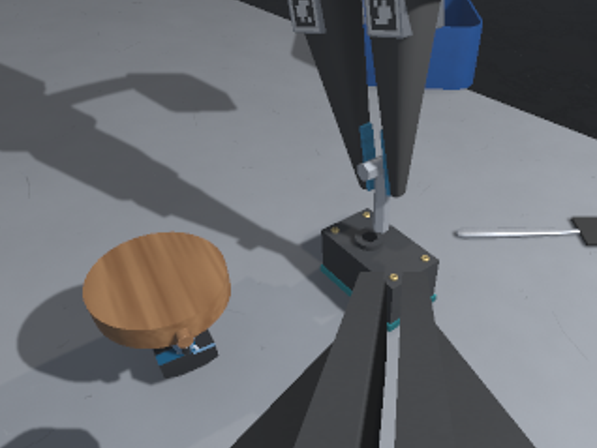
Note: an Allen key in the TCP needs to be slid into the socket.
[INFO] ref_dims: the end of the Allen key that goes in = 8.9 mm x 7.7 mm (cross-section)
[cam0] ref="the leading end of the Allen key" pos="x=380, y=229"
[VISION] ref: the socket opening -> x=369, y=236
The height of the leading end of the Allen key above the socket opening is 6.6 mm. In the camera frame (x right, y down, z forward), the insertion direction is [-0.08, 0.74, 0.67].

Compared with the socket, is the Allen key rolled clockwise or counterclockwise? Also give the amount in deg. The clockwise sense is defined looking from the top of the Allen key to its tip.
Hard to tell from this view: somewhere between 21° clockwise and 21° counterclockwise. A closer look or another angle would help.
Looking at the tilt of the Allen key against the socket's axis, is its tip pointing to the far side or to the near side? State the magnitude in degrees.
near side, 2°
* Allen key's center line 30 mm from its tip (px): x=383, y=180
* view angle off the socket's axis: 50°
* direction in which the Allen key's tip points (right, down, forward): [-0.08, 0.77, 0.64]
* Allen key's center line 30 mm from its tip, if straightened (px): x=383, y=181
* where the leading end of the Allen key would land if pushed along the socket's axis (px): x=380, y=238
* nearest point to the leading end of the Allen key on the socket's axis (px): x=370, y=227
